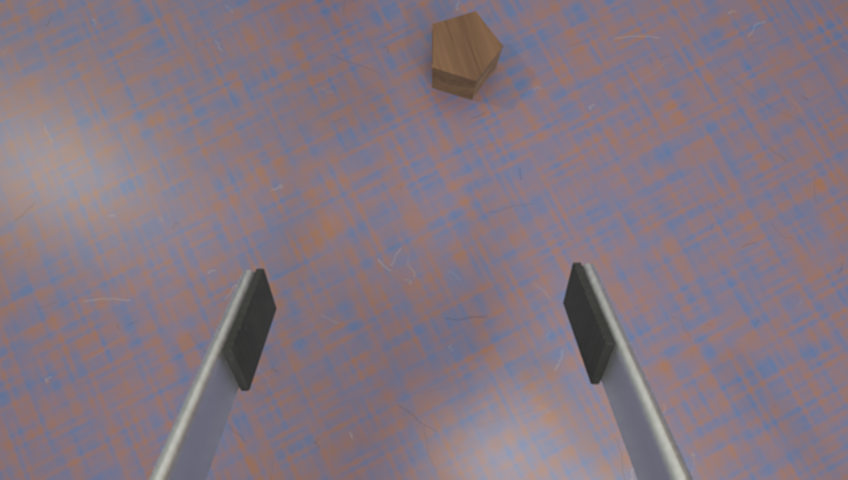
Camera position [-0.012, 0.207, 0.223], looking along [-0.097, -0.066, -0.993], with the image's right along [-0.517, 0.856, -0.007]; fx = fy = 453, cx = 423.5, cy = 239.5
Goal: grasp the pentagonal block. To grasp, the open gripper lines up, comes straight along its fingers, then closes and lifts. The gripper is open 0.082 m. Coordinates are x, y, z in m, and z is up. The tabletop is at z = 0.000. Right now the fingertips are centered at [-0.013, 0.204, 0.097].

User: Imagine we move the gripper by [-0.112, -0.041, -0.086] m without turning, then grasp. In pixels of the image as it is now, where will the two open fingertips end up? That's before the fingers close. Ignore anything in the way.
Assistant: [386, 53] and [551, 49]

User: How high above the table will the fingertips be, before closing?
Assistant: 0.011 m

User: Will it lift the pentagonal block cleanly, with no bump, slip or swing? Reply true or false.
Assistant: true

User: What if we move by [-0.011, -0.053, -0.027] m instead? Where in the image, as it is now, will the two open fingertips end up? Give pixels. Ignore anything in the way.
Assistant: [188, 182] and [425, 177]

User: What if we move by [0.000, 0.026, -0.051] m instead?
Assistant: [373, 325] and [586, 321]

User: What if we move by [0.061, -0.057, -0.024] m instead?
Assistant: [46, 359] and [298, 354]

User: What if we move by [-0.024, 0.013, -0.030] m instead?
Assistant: [370, 249] and [608, 245]
